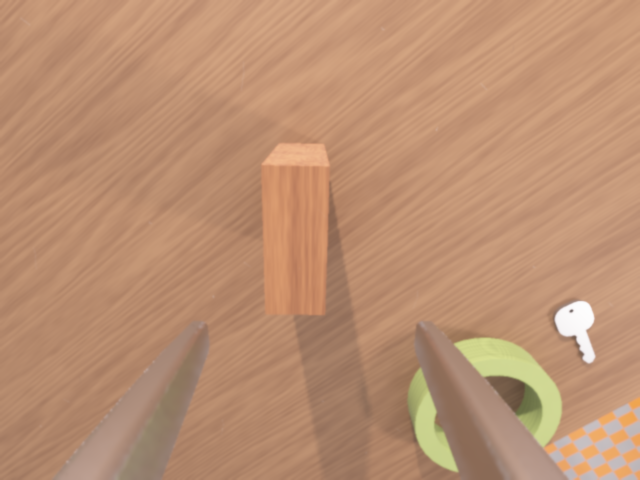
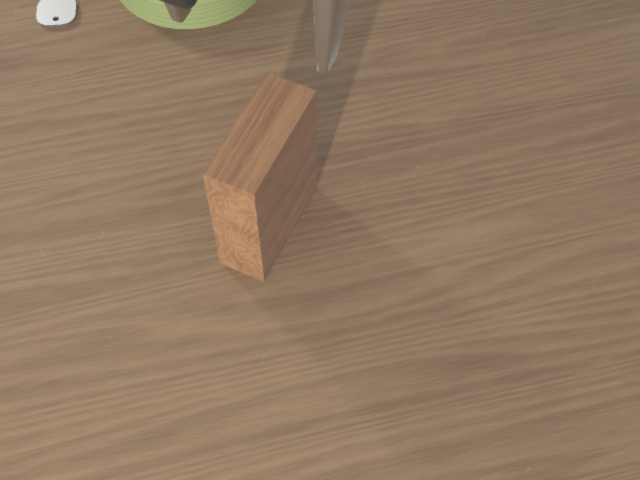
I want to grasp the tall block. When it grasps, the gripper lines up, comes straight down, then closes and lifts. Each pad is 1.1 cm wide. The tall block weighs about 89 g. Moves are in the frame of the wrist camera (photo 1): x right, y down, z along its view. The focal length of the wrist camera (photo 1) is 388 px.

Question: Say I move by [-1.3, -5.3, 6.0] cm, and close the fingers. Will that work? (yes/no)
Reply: yes
